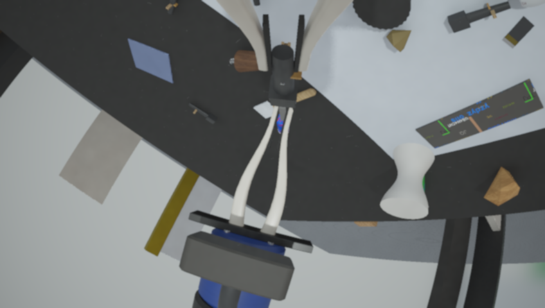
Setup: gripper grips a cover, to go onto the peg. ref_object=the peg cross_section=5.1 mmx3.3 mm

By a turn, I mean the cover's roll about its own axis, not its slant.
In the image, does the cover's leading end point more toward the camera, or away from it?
away

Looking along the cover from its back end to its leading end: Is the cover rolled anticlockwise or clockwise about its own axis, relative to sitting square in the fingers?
clockwise
